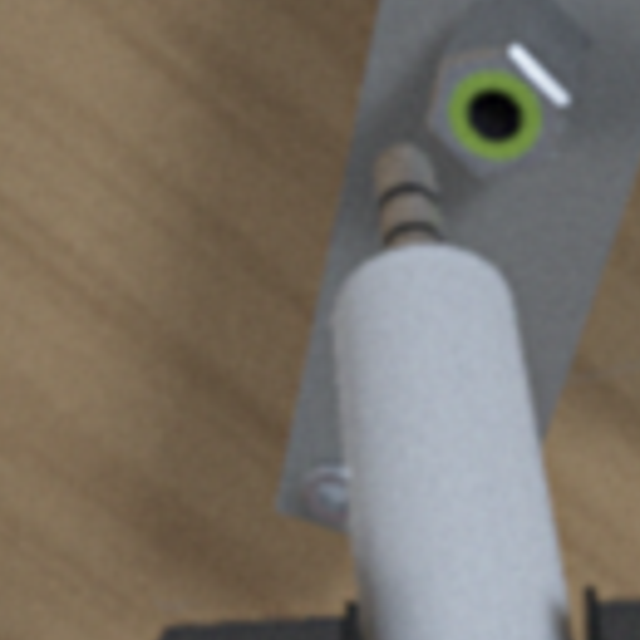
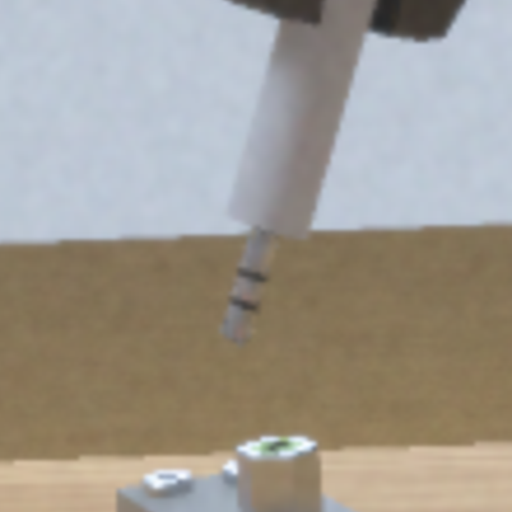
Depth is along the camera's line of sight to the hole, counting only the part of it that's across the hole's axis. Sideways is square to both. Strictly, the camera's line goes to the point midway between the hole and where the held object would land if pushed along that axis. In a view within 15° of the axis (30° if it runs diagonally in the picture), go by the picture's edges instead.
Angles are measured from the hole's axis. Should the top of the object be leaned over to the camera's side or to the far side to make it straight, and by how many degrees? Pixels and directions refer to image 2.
To the camera's side, 2 degrees.

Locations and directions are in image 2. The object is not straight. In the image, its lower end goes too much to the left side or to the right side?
left

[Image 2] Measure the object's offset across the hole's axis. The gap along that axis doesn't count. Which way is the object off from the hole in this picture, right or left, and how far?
Left, 4.3 mm

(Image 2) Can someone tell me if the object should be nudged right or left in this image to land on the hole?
It should be nudged right.
